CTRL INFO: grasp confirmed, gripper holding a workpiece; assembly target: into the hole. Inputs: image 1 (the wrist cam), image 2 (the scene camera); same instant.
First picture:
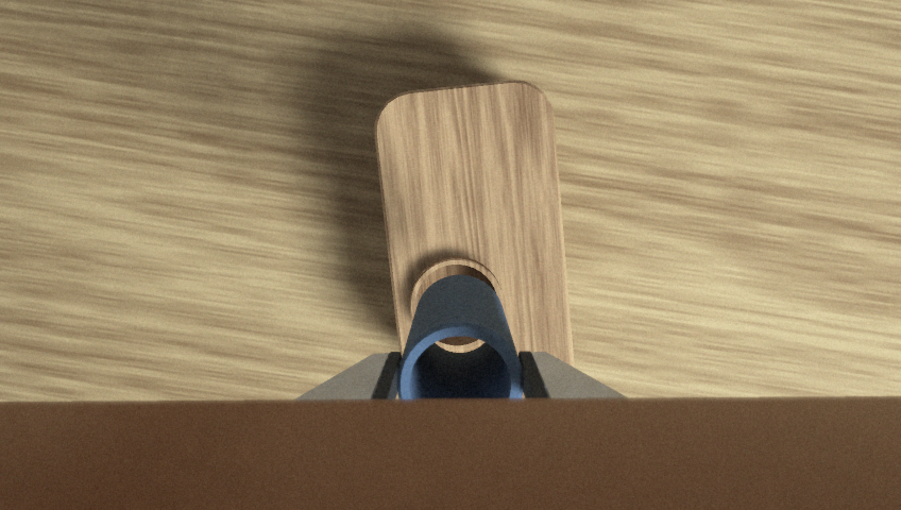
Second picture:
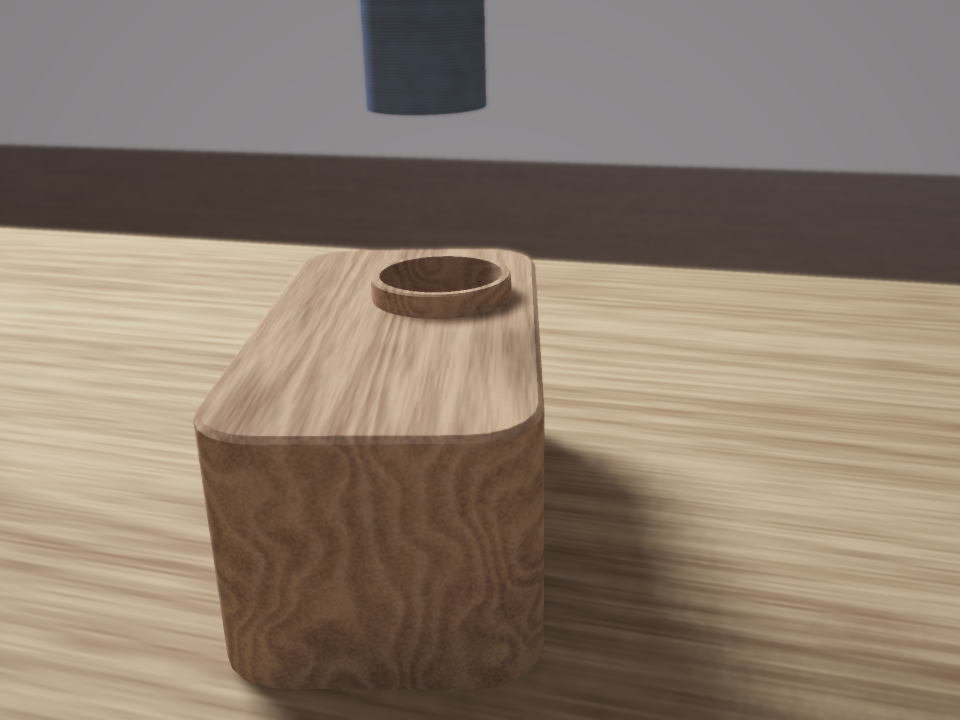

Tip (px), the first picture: x=459, y=318
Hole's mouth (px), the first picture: x=456, y=305
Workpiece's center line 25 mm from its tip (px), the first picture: x=459, y=343
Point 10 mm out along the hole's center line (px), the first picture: x=456, y=312
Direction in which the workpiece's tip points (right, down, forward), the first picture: [0.01, -0.13, 0.99]
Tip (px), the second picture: x=426, y=106
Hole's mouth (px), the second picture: x=440, y=273
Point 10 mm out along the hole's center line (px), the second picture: x=439, y=226
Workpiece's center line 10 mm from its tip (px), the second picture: x=424, y=52
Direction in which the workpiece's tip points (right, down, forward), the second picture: [0.02, 0.93, 0.38]
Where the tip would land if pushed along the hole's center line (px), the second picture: x=433, y=278
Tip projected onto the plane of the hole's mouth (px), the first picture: x=459, y=293
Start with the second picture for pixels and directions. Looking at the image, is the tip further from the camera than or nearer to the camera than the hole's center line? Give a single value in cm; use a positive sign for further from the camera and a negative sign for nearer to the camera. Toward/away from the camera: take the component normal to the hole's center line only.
-0.35
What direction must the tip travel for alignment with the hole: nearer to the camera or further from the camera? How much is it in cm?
0.35 cm further
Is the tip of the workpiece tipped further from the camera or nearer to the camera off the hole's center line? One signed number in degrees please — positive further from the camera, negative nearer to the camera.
0
